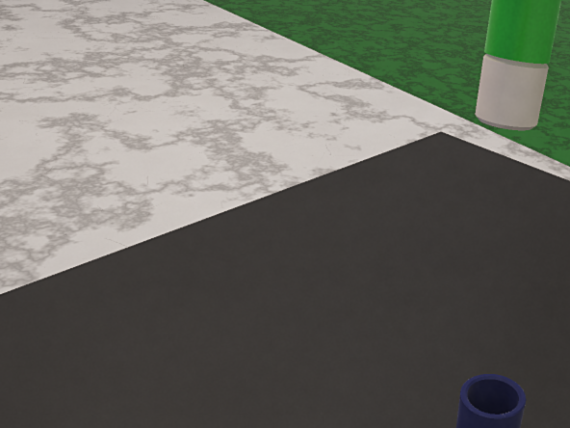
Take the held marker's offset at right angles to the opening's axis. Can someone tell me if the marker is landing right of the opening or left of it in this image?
It's landing left of it.
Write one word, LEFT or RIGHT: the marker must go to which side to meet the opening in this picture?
RIGHT
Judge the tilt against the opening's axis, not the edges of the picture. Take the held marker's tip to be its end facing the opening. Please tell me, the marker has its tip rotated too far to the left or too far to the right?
Too far to the left.
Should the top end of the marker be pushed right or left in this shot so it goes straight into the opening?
Left.
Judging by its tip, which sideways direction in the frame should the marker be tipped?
Right
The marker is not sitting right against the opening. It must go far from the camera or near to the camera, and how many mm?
Near to the camera, by 2.5 mm.
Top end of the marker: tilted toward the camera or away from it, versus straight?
Away
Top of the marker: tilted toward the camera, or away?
Away
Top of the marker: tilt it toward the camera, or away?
Toward
